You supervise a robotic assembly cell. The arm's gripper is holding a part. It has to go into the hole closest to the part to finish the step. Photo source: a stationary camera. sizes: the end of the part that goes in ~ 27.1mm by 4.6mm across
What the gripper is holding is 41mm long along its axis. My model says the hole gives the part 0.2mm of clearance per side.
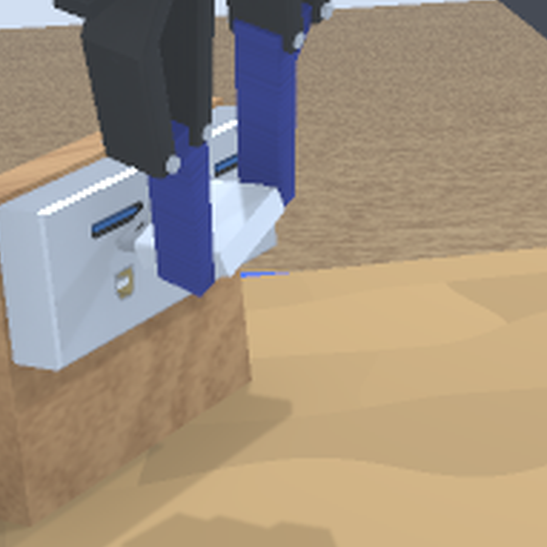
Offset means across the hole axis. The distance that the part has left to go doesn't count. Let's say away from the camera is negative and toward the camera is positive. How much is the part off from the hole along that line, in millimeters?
-4 mm
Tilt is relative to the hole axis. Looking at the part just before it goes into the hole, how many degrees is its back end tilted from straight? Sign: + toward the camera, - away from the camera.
+4°
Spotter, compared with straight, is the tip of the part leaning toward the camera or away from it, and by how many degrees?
Away from the camera, 4°
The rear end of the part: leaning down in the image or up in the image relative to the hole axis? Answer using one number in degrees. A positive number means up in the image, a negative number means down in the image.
-1
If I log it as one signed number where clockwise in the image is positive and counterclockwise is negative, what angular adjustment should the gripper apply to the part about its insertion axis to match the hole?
22°
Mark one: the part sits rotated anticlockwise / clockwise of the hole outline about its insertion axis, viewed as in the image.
anticlockwise
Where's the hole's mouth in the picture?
(117, 220)
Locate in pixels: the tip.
(140, 219)
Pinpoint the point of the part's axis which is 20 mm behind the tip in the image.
(193, 225)
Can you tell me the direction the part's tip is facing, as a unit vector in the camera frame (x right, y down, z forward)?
[-0.68, -0.06, 0.73]
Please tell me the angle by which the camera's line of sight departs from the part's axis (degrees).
51
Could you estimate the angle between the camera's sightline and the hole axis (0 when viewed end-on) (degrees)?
55
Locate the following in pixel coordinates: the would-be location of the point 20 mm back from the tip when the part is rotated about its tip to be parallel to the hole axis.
(196, 224)
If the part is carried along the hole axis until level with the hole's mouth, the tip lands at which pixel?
(124, 217)
